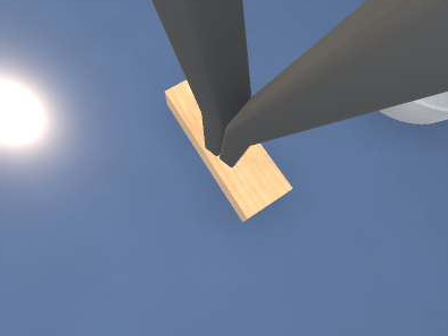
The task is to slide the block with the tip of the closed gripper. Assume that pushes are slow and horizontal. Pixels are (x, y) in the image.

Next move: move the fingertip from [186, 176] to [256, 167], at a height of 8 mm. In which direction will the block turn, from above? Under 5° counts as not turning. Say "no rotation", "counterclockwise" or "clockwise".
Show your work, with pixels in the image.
In the image, it goes mostly right.
The center of mass is at [223, 142].
The push's line passes below the center of mass.
Pushing right, below the center of mass, turns it counterclockwise.
Answer: counterclockwise
